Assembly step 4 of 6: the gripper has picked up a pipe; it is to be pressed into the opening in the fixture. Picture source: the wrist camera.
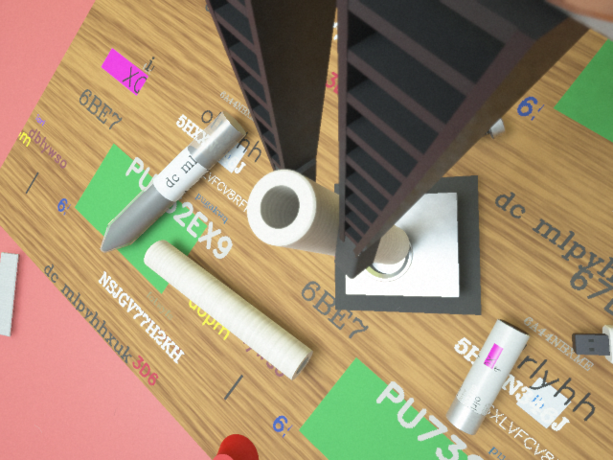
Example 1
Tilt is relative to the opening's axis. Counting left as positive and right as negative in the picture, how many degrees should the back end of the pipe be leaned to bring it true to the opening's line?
-4°
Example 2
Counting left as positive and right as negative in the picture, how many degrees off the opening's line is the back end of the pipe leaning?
4°
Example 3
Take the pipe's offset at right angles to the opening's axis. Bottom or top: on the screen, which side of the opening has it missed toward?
top
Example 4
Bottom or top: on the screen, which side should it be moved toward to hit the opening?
bottom
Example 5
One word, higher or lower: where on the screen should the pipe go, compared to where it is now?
lower
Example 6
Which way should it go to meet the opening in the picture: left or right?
Left
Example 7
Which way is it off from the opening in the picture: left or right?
Right
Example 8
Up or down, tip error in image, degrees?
Down 4°
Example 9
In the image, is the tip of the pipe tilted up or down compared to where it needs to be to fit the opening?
down
